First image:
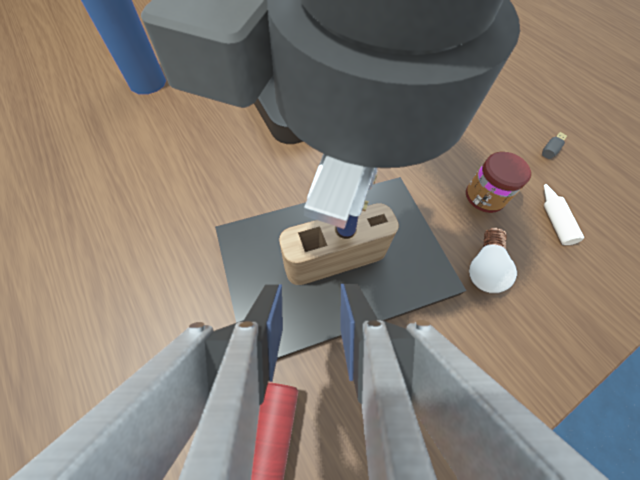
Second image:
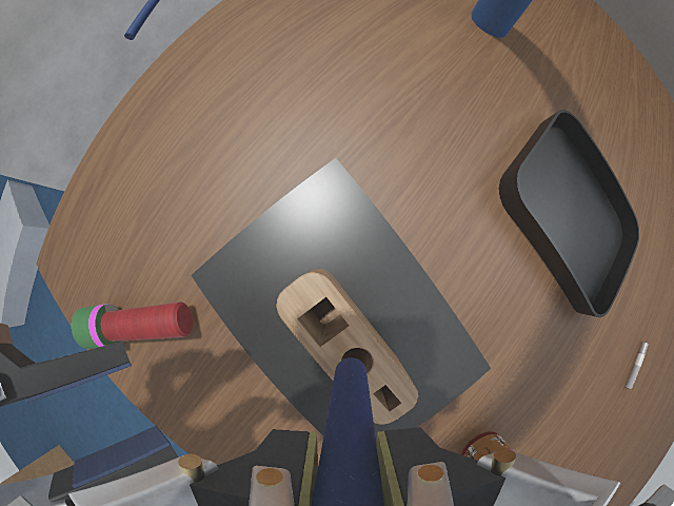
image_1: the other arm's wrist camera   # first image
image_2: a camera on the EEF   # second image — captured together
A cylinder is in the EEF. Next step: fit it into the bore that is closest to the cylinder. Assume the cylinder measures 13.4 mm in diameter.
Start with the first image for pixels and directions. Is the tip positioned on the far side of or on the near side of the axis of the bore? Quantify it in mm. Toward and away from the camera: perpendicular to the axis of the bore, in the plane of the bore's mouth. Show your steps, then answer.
The first image: tip at [346, 227], bore at [345, 229]
The second image: tip at [350, 372], bore at [356, 363]
Let g be the gap along the axis, d the offset away from the first image's camera, and s the offset to the right in the first image
s ≈ 0.4 mm
In the first image it looks 1.5 mm out along the axis: 0.51 g + 0.86 d = 1.5
In the second image it looks -3.2 mm across the axis (right is positive): 1.0 d - 0.07 s = -3.2
Solving: g = 8.3 mm, d = -3.2 mm
So: near side, 3.2 mm
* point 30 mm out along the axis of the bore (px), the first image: [350, 205]
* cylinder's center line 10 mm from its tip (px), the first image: [347, 220]
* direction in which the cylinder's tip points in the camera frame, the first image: [0.02, 0.43, 0.90]
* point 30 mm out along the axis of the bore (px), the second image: [362, 393]
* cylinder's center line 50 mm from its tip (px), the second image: [349, 438]
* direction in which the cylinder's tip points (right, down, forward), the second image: [0.05, 0.06, 1.00]
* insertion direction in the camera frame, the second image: [0.00, 0.02, 1.00]
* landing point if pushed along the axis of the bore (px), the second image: [349, 365]
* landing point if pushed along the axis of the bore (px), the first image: [345, 233]

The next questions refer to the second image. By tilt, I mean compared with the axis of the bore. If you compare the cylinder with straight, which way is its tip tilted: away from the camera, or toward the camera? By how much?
Away from the camera, 3 degrees
